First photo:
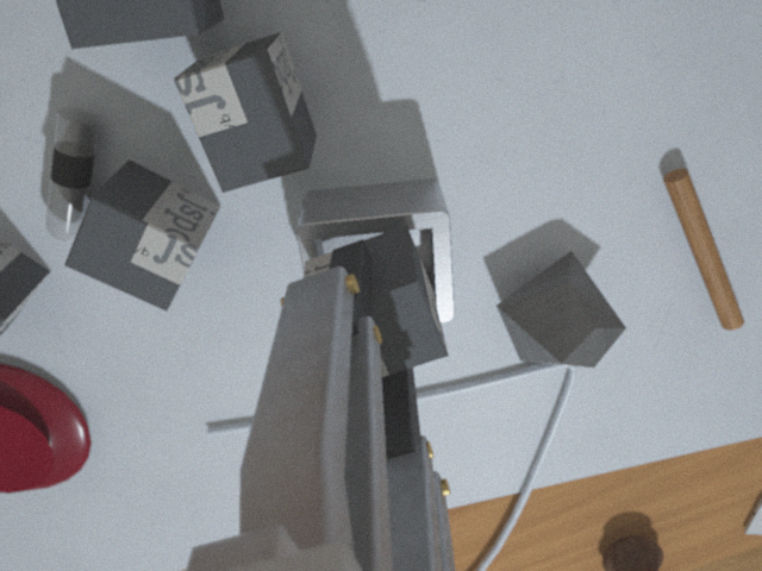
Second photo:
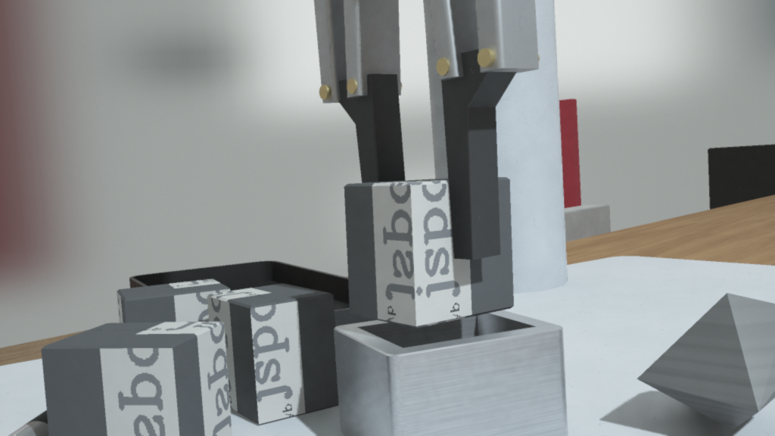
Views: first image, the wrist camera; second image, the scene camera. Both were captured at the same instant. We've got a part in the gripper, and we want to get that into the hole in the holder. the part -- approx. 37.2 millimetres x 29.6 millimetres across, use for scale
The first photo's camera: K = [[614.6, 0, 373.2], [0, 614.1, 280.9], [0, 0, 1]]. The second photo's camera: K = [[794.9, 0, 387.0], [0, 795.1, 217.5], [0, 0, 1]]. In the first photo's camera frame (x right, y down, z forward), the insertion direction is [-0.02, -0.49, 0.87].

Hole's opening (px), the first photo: (378, 275)
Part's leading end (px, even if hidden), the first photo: (371, 277)
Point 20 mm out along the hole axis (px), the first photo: (379, 304)
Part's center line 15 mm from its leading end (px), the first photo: (372, 299)
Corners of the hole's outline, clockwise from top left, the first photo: (315, 239), (432, 227), (437, 309), (328, 319)
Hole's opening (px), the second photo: (443, 326)
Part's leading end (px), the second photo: (432, 311)
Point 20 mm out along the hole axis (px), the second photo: (439, 258)
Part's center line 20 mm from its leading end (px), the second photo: (429, 243)
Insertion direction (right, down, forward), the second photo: [0.06, 1.00, 0.07]
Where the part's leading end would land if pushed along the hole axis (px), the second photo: (432, 326)
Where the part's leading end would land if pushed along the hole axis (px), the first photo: (370, 271)
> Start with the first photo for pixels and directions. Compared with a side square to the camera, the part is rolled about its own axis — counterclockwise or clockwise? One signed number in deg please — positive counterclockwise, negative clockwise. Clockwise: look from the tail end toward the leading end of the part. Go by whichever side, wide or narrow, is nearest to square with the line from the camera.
18
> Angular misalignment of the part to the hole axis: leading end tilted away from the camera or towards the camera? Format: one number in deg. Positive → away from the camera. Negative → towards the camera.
0
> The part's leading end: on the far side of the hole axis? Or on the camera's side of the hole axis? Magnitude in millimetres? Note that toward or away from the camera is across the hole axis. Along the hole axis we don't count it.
1.9 mm to the camera's side
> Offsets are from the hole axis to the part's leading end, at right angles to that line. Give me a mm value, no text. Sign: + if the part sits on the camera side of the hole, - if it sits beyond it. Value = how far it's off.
1.9
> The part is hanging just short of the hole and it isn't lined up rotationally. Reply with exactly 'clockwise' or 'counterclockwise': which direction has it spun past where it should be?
counterclockwise
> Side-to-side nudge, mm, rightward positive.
2.6 mm
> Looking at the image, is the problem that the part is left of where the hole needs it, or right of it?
It's left of it.
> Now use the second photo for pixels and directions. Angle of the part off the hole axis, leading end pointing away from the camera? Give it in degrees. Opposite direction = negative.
0
